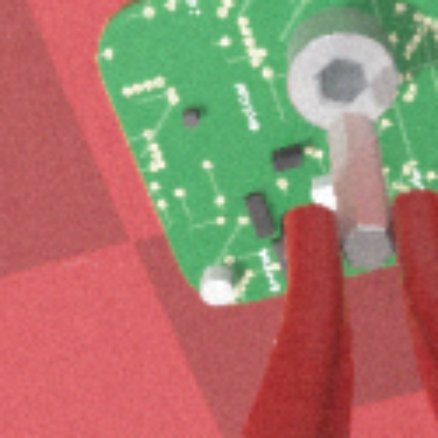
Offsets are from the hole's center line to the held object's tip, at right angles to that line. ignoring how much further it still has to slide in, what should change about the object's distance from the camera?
make it closer
